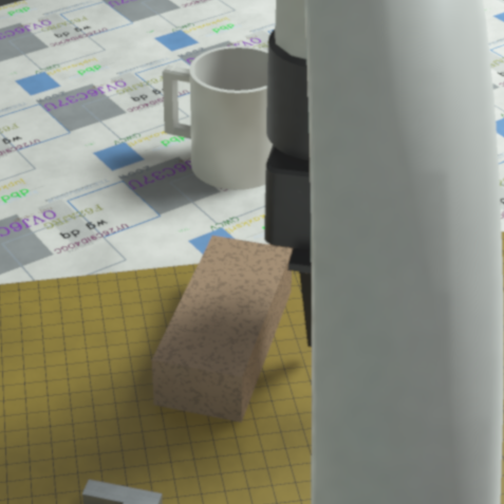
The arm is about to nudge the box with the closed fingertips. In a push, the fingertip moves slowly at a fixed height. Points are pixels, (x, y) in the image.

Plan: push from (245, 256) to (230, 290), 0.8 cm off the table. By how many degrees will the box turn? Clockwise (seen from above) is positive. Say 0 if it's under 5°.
0
